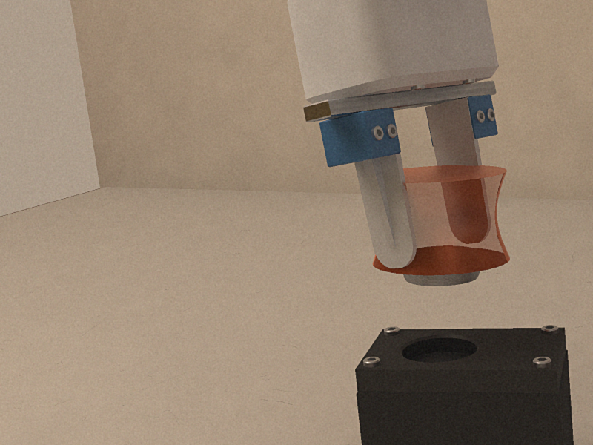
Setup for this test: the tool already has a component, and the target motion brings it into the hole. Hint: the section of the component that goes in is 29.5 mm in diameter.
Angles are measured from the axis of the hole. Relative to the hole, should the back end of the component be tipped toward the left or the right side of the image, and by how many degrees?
Toward the left side, 2 degrees
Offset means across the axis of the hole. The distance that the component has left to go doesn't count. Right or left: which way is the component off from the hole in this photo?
It's off to the right.
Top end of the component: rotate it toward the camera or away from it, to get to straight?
Toward
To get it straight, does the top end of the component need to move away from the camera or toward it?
Toward
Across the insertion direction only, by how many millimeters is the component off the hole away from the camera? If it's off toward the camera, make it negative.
-2.9 mm
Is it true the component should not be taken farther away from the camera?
No
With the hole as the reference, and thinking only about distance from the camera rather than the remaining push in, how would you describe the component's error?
Closer to the camera than the target
